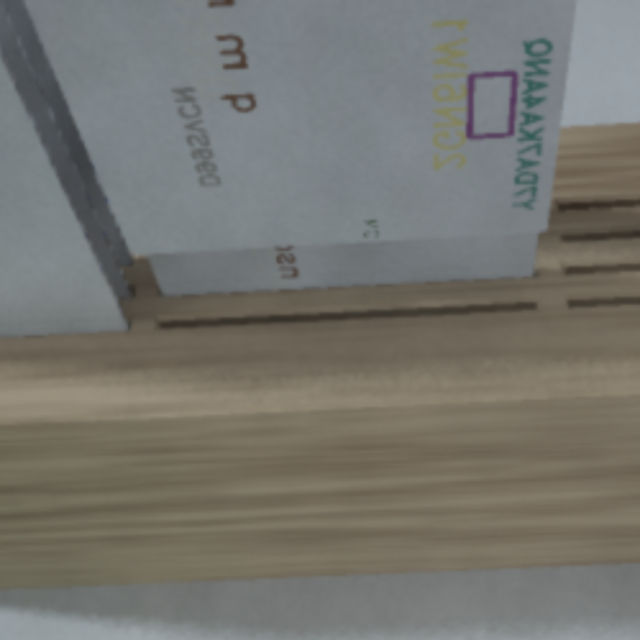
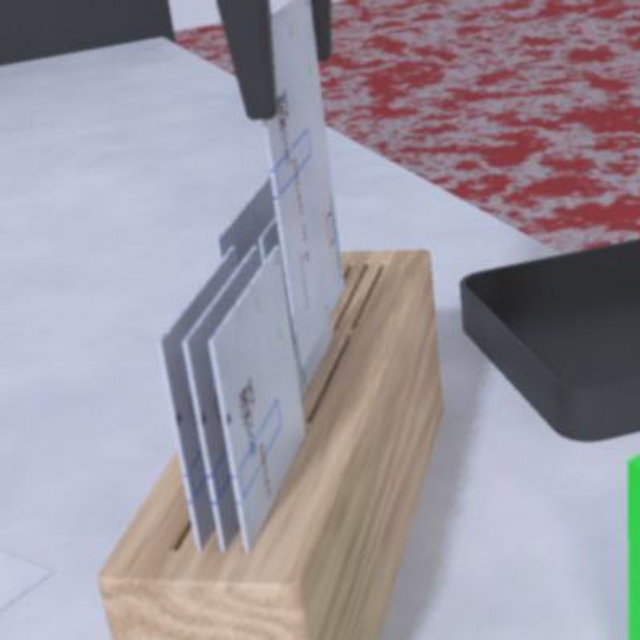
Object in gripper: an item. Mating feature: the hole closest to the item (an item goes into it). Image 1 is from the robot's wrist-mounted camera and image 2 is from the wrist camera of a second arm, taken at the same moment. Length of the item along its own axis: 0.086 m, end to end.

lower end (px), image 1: (337, 241)
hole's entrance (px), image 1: (346, 312)
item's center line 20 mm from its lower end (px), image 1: (320, 123)
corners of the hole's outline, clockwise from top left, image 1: (165, 318), (530, 299), (531, 307), (165, 326)
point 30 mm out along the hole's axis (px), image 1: (325, 159)
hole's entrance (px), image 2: (329, 375)
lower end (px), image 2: (323, 326)
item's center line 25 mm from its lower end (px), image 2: (312, 241)
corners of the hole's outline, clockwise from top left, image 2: (346, 335), (350, 335), (310, 420), (305, 420)
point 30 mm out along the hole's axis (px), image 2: (317, 277)
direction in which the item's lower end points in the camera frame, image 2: [0.10, 0.89, 0.45]
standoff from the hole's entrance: 15.3 mm
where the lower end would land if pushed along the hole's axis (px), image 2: (329, 375)
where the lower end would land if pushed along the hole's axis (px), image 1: (347, 312)
